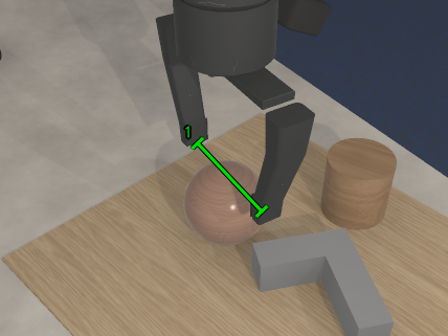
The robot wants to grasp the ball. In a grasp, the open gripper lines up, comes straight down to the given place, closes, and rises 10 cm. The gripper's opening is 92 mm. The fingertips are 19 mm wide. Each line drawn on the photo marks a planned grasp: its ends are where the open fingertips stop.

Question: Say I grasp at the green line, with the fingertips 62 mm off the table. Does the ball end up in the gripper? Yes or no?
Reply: No
